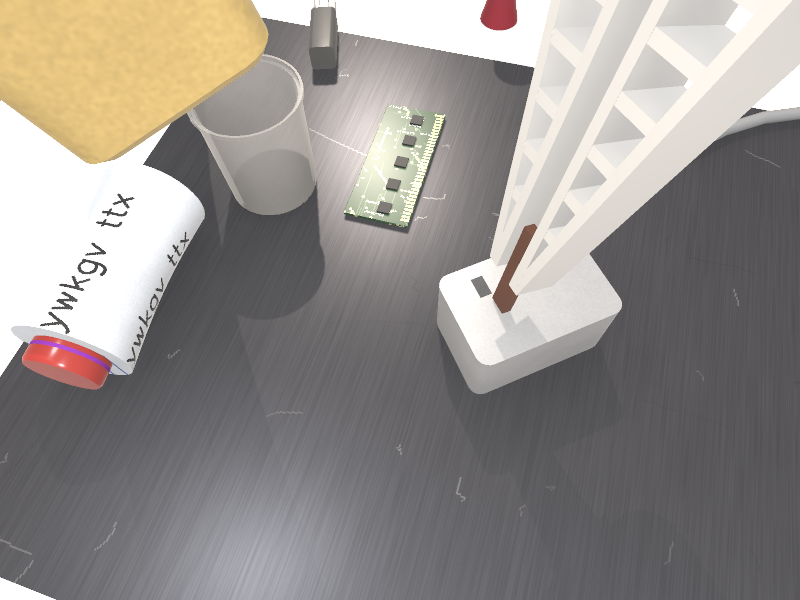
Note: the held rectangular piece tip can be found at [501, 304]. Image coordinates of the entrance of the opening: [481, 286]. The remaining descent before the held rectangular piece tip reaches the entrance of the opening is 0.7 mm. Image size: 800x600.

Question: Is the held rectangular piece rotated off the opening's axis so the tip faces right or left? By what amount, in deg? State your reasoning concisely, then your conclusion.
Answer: Tip at [501, 304]
10 mm back along its center line: [509, 288]
If it were straight, that would be at [505, 290]
The difference has a component of 3.4 px right
At about 2.99 px/mm, that's 3.4 / 2.99 = 1.1 mm
Its tail end leans asin(1.1 / 10) = 6° that way, so its tip points left
Answer: 6° left
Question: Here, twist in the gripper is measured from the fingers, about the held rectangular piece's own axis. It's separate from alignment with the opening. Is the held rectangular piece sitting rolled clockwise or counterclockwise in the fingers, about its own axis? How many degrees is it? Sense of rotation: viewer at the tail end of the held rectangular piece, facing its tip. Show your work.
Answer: Across its tip, its midline runs from [496, 296] to [506, 312]
Square in the fingers, that would run from [496, 296] to [506, 312]
So it's rolled about 0°
Answer: 0°
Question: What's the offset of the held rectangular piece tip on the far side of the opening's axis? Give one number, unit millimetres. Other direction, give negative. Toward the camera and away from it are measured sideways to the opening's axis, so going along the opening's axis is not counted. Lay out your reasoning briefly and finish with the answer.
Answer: Tip at [501, 304], opening at [481, 286]
Gap along the axis ≈ 0.7 mm
Pushed straight in, it lands at [501, 305]
Its miss has a component of 13.6 px closer to the camera
Scale that way ≈ 2.43 px/mm
Offset = 13.6 / 2.43 = 5.6 mm
Answer: -5.6
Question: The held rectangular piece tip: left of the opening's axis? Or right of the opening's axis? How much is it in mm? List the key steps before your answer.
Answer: Tip at [501, 304], opening at [481, 286]
Gap along the axis ≈ 0.7 mm
Pushed straight in, it lands at [501, 305]
Its miss has a component of 23.5 px right
Scale that way ≈ 2.82 px/mm
Offset = 23.5 / 2.82 = 8.3 mm
Answer: 8.3 mm right
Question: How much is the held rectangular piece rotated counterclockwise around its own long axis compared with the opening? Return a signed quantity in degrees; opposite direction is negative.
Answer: 1
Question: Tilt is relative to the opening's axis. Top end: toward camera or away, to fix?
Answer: toward
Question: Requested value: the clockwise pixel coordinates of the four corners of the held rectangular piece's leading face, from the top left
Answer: [492, 297], [500, 295], [510, 310], [501, 313]
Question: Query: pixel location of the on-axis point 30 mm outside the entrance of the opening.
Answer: [490, 240]
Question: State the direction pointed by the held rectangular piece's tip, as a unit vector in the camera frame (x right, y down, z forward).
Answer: [-0.12, 0.56, 0.82]
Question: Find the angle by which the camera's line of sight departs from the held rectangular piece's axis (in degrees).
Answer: 38
